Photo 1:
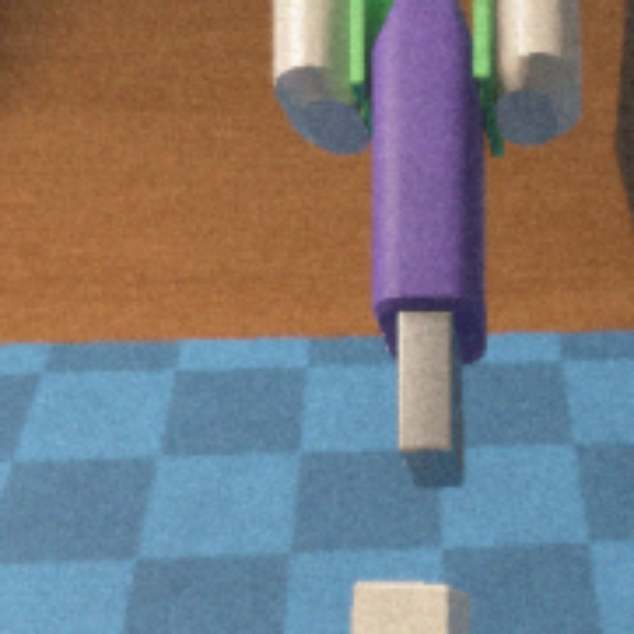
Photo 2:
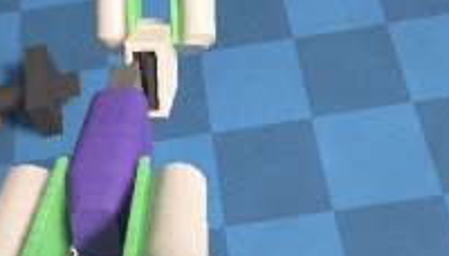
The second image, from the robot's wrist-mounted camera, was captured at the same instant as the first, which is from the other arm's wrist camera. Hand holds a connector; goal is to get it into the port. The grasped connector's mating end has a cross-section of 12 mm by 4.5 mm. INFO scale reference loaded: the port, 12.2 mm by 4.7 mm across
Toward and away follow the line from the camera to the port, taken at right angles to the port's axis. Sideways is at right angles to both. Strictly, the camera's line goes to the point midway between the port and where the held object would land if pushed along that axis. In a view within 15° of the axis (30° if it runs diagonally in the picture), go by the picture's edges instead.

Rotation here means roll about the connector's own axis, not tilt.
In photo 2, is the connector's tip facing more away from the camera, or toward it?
Away
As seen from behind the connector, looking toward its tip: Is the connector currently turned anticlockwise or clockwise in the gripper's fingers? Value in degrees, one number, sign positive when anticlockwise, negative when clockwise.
4.0
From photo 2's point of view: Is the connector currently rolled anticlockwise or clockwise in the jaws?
Anticlockwise
